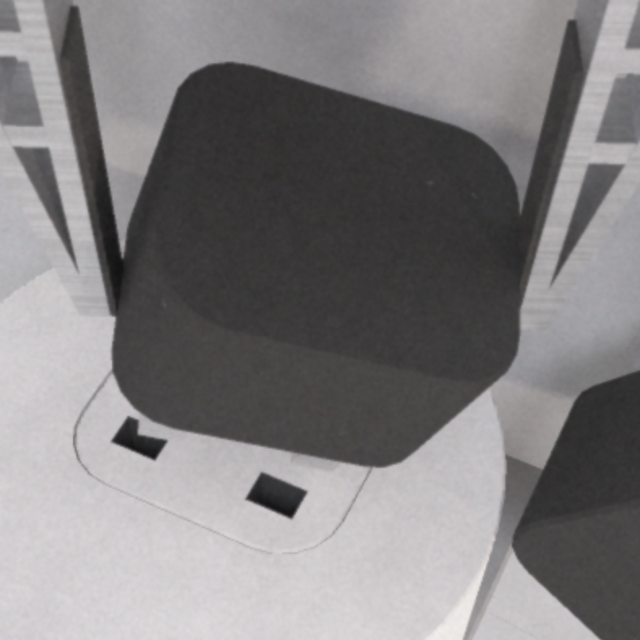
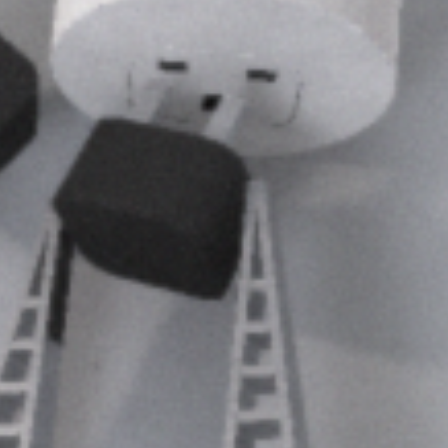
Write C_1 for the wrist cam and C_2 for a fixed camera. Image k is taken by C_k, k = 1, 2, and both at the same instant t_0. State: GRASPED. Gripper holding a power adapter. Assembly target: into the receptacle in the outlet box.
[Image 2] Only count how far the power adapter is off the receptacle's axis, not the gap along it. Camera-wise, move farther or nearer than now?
Nearer
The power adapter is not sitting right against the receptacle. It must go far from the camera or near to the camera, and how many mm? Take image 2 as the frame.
Near to the camera, by 2.0 mm.
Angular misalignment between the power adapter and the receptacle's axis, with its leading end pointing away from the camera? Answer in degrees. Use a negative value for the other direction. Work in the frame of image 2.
1
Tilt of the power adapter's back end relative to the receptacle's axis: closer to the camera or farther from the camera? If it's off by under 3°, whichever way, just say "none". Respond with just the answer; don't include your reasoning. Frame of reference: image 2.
none
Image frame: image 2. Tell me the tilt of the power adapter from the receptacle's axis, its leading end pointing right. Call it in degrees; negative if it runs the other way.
22
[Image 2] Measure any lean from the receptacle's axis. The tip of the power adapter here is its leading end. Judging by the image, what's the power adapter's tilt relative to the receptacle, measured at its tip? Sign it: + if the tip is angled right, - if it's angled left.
22°
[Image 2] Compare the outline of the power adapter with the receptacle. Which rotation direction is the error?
Counterclockwise
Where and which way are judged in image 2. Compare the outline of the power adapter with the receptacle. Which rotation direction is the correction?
Clockwise
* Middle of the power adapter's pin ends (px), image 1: (242, 381)
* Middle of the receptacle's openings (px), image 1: (238, 417)
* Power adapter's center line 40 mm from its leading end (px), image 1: (345, 230)
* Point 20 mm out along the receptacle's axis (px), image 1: (232, 330)
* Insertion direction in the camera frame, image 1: [0.00, 0.48, 0.88]
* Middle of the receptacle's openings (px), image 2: (214, 89)
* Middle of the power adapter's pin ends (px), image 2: (212, 115)
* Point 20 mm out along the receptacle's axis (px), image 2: (208, 160)
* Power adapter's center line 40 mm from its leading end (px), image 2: (140, 243)
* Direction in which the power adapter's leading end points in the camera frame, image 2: [0.43, -0.77, 0.47]
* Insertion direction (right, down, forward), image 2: [0.07, -0.87, 0.49]
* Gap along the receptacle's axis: 6.4 mm
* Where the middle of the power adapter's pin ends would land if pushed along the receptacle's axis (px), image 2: (214, 92)
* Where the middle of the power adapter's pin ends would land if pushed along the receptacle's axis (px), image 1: (244, 407)
